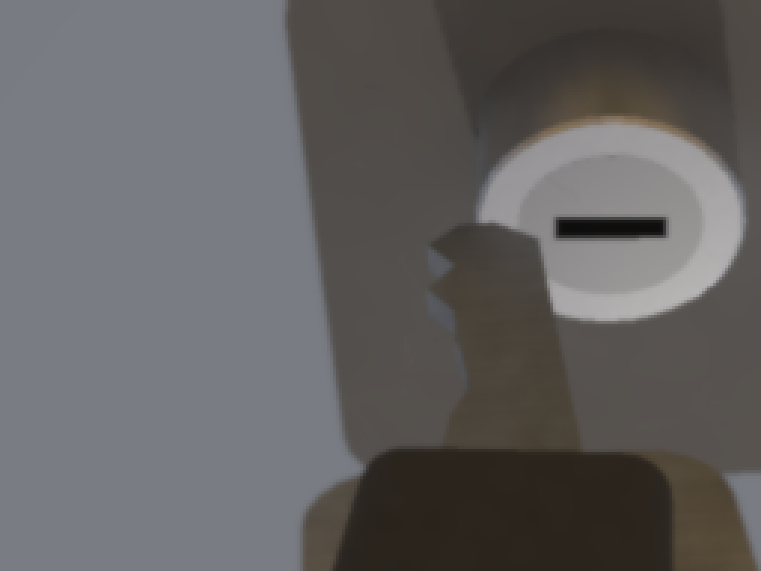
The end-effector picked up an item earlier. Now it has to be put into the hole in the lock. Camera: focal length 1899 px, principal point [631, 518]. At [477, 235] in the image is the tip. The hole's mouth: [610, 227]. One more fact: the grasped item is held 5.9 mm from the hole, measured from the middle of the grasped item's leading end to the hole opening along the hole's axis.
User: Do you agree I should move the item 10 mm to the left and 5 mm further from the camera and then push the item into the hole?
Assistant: Not yet. That move goes the wrong way. Swing the item's tail end 5° to the left and 14° further from the camera, pivoting on its tip. Shift the item 10 mm to the right and 5 mm further from the camera. Then slide it straight in.
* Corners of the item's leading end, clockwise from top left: [459, 224], [494, 221], [495, 245], [460, 248]
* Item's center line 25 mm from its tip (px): [504, 414]
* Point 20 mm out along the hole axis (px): [619, 412]
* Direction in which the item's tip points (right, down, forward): [-0.14, -0.59, 0.80]
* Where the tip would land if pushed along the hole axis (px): [478, 183]
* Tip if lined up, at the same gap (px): [613, 278]
